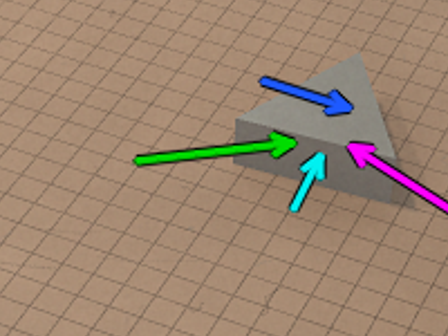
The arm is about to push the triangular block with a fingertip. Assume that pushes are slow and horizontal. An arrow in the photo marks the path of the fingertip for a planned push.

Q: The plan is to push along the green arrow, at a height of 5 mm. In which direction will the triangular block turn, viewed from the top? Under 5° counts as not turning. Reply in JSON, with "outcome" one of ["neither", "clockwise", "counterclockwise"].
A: {"outcome": "neither"}

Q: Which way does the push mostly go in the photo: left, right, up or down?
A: right
